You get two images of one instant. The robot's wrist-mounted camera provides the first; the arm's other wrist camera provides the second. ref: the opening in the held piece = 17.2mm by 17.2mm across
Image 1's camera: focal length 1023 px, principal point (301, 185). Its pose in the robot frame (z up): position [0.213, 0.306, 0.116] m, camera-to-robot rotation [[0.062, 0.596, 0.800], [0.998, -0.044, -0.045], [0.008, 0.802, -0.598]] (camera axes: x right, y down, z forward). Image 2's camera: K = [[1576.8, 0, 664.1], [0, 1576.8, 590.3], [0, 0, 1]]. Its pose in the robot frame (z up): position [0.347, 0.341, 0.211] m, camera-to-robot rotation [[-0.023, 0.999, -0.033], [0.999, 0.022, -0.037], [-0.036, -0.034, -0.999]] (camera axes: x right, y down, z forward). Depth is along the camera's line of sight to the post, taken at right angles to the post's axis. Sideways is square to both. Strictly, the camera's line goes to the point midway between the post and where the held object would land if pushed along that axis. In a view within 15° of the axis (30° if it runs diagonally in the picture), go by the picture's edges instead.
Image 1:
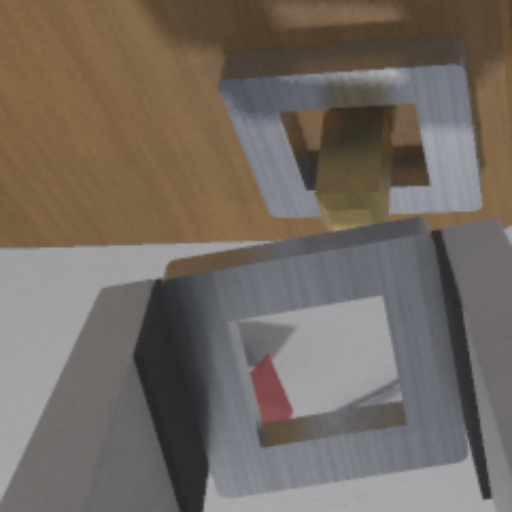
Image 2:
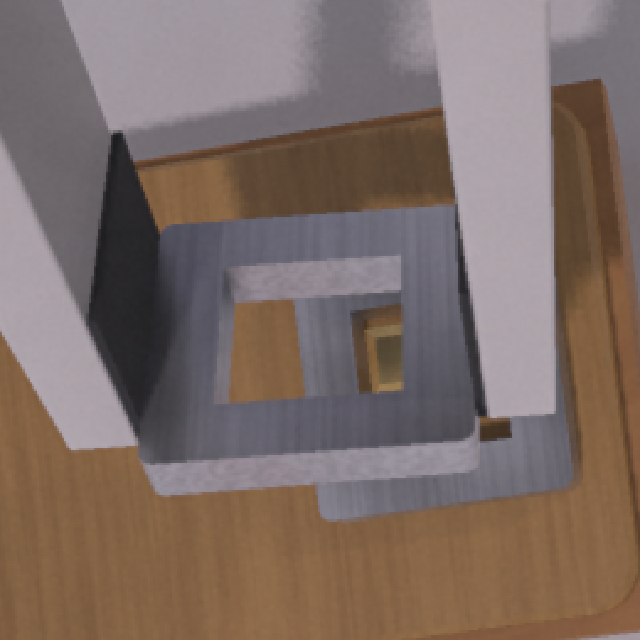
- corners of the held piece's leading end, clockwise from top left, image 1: (162, 260), (427, 213), (464, 435), (222, 473)
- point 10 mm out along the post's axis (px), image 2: (368, 341)
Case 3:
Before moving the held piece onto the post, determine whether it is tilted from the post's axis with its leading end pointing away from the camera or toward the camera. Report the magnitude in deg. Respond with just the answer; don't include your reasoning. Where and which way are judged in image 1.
away, 32 deg
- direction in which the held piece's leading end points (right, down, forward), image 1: [0.00, -0.38, 0.92]
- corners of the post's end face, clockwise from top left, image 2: (374, 338), (419, 331), (425, 377), (380, 384)
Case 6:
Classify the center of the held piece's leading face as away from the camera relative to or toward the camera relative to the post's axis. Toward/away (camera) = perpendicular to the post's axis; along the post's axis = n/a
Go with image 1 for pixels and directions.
away
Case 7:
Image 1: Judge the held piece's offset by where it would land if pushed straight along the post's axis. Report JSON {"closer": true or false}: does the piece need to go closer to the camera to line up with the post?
{"closer": true}
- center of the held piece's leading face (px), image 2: (320, 361)
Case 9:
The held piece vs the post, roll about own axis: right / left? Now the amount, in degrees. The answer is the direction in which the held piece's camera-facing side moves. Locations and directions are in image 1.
left, 1 deg
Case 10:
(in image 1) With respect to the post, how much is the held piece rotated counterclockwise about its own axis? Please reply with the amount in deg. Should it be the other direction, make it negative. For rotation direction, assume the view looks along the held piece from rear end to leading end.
1
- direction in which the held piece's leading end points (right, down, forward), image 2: [0.00, 0.54, 0.84]
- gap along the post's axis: 16 mm
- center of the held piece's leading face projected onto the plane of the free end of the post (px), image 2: (375, 386)
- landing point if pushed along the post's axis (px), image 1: (330, 233)
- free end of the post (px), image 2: (399, 357)
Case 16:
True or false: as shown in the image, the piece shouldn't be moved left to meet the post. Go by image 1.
True
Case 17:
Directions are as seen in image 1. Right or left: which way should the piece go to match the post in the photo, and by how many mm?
Right, 2 mm
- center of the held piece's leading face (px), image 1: (319, 351)
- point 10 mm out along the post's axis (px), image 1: (345, 291)
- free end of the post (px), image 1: (351, 221)
